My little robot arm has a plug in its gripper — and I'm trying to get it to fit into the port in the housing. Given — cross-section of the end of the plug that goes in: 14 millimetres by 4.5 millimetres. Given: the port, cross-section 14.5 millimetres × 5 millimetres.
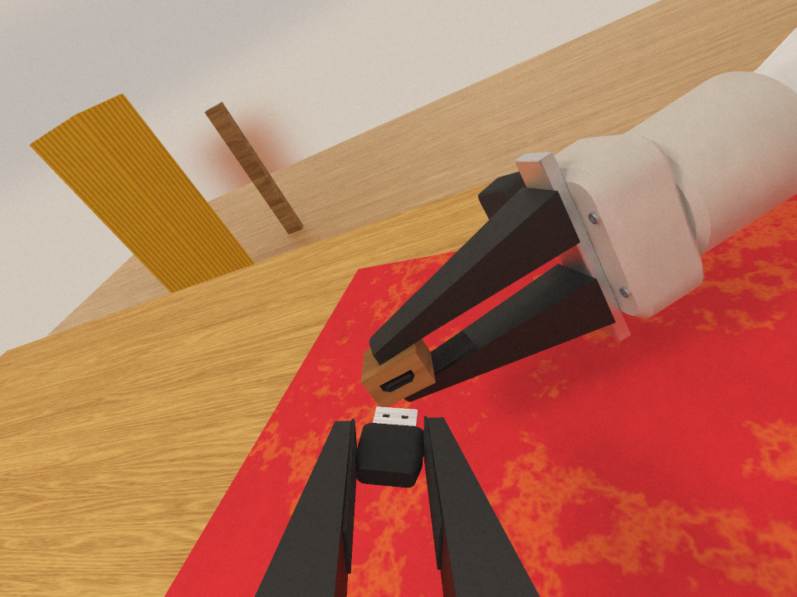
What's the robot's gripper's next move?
Tilt the plug's rear end 8° to the right and 5° toward the viewer, pivoting on its tip. Turn it 30° anticlockwise, as seen from its rear end. Shift the plug 0.6 mm to the right and 4.0 mm away from the viewer. Then guide it straight in.
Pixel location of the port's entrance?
[398, 382]
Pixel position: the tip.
[397, 412]
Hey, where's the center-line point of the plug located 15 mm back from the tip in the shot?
[391, 446]
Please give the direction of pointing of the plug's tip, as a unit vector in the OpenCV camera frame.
[0.13, -0.47, 0.87]
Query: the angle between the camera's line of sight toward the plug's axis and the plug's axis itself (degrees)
44
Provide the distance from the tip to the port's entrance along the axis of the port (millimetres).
23.6
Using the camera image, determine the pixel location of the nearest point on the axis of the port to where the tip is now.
[399, 421]
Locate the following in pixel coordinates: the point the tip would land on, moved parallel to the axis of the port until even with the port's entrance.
[396, 373]
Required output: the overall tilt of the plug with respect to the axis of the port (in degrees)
9
